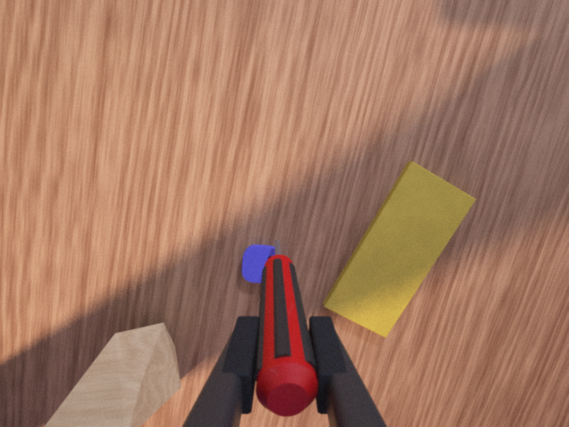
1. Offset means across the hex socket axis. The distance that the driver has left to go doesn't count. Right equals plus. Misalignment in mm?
4.4 mm
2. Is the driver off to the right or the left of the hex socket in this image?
The right
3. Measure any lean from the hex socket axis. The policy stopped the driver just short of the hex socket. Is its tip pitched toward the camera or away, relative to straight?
Its tip is pitched toward the camera.
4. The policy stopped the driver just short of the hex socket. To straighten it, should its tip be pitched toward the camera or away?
Its tip should be pitched away from the camera.
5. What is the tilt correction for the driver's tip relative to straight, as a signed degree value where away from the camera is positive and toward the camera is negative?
+4°
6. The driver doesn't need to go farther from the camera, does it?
Yes, it does.
